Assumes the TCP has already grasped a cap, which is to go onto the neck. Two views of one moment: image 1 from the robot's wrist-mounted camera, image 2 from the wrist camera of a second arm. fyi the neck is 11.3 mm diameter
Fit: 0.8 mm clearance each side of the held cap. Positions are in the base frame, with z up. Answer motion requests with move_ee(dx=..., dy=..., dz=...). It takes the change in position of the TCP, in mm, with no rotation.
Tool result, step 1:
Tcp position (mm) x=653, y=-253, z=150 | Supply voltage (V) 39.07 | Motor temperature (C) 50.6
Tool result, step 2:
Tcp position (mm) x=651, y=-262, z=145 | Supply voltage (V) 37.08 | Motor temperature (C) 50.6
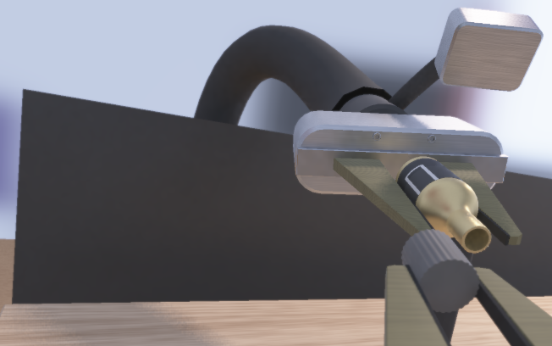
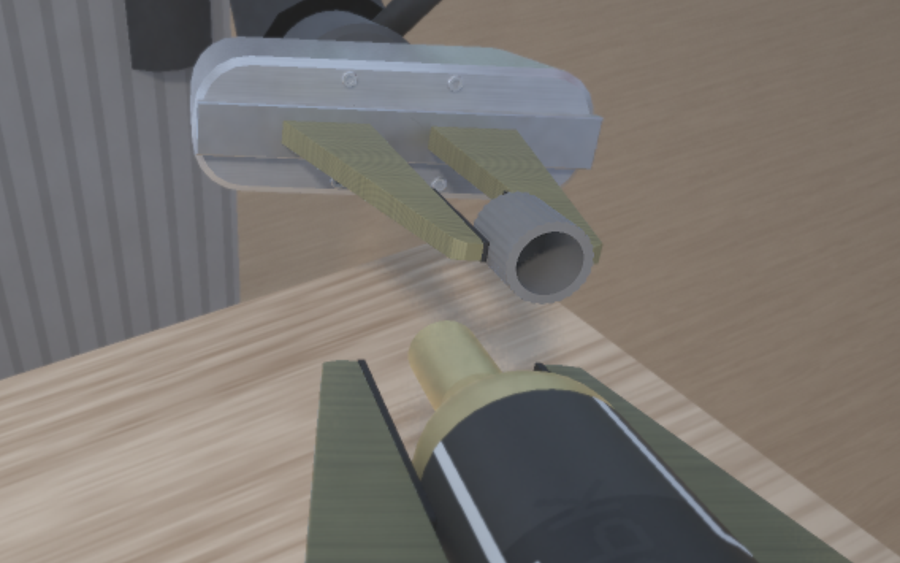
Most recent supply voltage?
37.08 V
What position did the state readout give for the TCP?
x=651, y=-262, z=145
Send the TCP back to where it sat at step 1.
move_ee(dx=2, dy=9, dz=5)
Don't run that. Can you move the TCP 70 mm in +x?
move_ee(dx=70, dy=0, dz=0)
